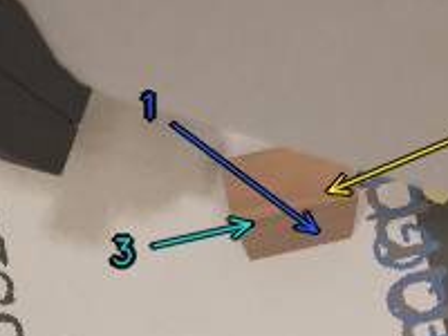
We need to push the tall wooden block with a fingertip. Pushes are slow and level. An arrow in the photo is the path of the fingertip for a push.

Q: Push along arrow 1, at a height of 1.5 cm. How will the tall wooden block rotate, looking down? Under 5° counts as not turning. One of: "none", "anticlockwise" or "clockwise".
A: anticlockwise
